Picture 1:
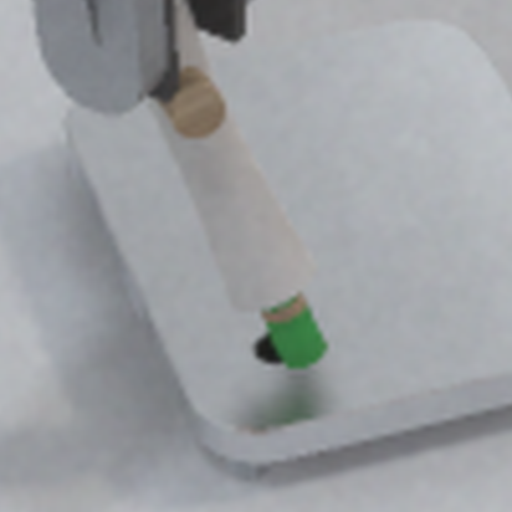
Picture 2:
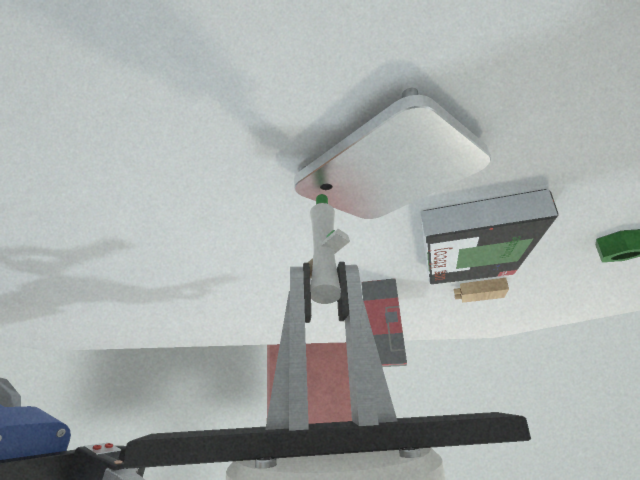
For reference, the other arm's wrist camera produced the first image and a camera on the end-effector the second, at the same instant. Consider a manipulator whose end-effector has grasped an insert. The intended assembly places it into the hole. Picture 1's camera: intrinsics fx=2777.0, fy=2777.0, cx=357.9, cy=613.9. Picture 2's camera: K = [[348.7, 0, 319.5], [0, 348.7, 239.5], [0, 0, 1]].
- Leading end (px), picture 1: [306, 355]
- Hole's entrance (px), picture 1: [276, 348]
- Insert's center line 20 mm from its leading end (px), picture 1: [231, 197]
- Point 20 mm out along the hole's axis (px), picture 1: [273, 200]
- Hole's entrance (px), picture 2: [326, 187]
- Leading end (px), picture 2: [321, 198]
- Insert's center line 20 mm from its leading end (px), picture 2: [323, 231]
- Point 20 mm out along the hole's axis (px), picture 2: [329, 233]
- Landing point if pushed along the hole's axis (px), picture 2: [321, 193]
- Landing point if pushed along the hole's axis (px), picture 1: [306, 374]
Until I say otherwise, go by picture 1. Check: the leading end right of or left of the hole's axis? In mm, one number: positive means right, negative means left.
3.1
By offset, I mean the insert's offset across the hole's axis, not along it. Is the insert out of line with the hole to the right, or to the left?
right
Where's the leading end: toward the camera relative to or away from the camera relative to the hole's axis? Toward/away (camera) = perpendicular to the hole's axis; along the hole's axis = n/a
Toward
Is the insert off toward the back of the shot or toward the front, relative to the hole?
Toward the front
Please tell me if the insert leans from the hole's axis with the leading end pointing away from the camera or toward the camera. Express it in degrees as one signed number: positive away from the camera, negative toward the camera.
-11
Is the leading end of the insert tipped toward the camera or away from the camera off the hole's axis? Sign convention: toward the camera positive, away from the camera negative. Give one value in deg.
11
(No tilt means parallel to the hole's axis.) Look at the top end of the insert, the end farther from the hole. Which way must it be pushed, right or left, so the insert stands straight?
Right
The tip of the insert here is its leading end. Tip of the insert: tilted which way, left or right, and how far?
21° to the right
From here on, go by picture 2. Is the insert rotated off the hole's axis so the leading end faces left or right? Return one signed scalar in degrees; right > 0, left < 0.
1
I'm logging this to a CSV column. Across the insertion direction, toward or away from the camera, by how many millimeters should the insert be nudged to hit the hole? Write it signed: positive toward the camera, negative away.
4.6
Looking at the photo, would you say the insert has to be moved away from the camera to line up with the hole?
No
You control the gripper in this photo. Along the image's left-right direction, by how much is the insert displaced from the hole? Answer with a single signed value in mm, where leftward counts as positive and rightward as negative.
+2.1 mm
